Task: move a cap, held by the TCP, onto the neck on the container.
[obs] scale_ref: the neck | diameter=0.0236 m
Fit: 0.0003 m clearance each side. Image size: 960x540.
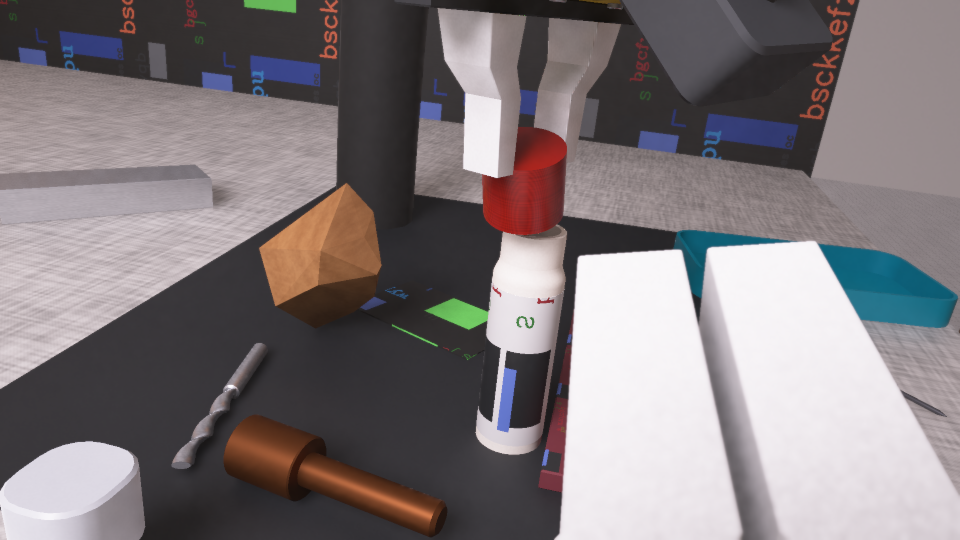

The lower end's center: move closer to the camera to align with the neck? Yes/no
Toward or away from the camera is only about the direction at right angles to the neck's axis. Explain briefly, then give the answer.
Lower end at [523, 211], neck at [535, 228]
Gap along the axis ≈ 8.1 mm
Pushed straight on, it lands at [520, 232]
Its miss has a component of 6.4 px closer to the camera
Scale that way ≈ 0.83 px/mm
Offset = 6.4 / 0.83 = 7.7 mm
So: No
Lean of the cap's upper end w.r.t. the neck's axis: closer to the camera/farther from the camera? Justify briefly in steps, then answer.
If it were straight, the cap would be seen about 74° from end-on
It's seen about 55° from end-on
Its upper end leans 74 - 55 = 19° closer to the camera, so its lower end points farther from the camera
So: Closer
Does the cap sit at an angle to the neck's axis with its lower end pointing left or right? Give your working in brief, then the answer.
Lower end at [523, 211]
20 mm back along its center line: [523, 162]
If it were straight, that would be at [530, 155]
The difference has a component of 5.2 px left
At about 2.94 px/mm, that's 5.2 / 2.94 = 1.8 mm
Its upper end leans asin(1.8 / 20) = 5° that way, so its lower end points right
So: Right
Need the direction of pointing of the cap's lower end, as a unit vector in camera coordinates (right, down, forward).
[0.03, 0.76, 0.65]
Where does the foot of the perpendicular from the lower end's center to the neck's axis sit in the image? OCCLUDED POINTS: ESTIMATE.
[538, 207]
